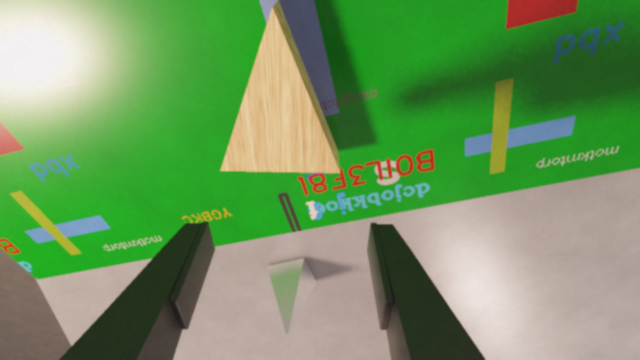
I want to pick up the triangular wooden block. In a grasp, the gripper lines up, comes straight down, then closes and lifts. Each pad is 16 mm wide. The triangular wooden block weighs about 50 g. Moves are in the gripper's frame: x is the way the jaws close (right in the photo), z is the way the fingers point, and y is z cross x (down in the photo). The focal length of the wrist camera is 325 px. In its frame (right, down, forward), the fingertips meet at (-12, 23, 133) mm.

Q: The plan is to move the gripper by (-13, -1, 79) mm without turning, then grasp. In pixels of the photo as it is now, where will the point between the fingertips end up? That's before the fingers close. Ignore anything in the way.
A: (278, 140)

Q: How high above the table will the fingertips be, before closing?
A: 14 mm

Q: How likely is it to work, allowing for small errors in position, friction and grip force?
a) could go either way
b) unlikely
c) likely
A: b

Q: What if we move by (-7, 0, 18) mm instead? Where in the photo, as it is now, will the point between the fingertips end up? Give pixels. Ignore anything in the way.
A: (277, 206)

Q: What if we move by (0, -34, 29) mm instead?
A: (292, 128)
